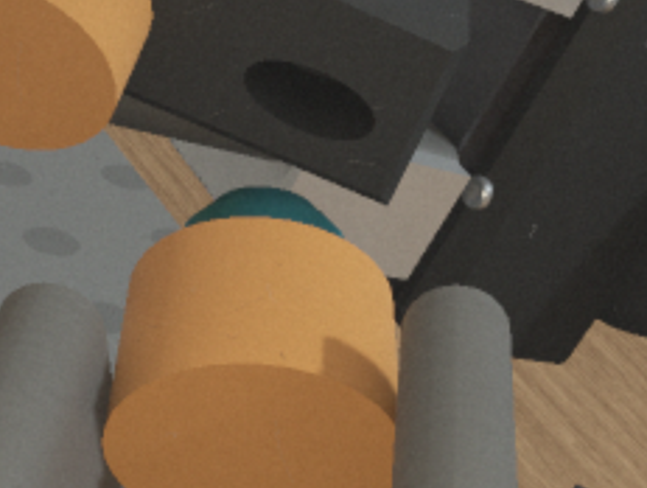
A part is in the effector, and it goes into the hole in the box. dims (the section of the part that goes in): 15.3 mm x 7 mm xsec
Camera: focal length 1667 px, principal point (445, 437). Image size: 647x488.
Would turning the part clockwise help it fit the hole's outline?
Yes.
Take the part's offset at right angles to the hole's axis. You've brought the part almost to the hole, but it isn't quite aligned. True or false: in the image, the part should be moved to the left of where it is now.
False
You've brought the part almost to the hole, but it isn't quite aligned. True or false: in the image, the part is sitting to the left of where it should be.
True
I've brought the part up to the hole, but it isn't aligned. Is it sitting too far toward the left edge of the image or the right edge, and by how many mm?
The left edge, 2 mm
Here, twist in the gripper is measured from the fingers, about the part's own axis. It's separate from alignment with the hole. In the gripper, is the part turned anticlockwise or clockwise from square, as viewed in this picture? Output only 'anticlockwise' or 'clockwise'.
clockwise
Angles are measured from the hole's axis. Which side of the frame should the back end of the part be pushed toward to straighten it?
Left
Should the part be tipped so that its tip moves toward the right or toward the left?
Its tip should move toward the right.
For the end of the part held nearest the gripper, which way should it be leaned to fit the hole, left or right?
left
